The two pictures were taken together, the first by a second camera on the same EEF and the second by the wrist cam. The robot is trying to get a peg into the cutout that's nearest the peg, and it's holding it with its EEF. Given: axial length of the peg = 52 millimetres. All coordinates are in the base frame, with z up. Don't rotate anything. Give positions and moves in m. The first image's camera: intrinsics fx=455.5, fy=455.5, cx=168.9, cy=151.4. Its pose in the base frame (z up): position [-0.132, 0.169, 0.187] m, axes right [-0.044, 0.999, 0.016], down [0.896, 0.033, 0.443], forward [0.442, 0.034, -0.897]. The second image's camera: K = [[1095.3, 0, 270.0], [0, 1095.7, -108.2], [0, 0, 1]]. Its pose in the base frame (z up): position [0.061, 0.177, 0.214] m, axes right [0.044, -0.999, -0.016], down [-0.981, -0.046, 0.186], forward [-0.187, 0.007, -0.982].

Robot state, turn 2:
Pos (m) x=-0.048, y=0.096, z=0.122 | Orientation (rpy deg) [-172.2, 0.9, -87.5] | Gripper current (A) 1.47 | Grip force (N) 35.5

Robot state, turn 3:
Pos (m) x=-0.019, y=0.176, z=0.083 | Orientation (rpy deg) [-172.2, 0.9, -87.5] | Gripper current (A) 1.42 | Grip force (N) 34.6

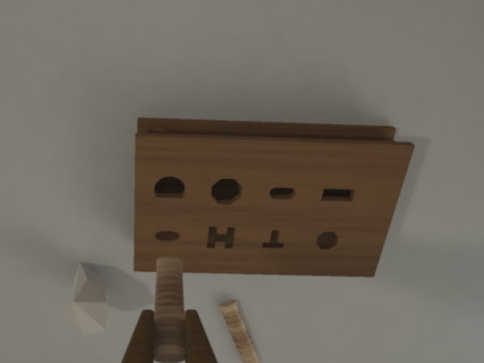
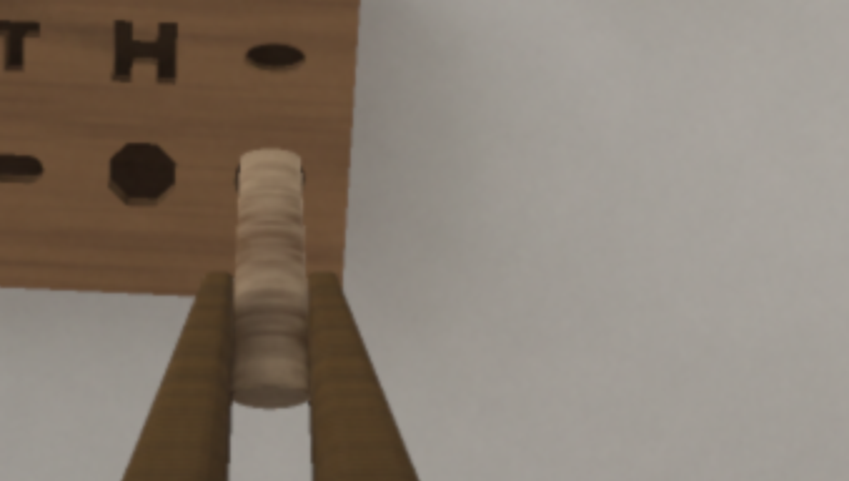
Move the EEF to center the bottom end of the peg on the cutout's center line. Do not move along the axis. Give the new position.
x=-0.011, y=0.176, z=0.083
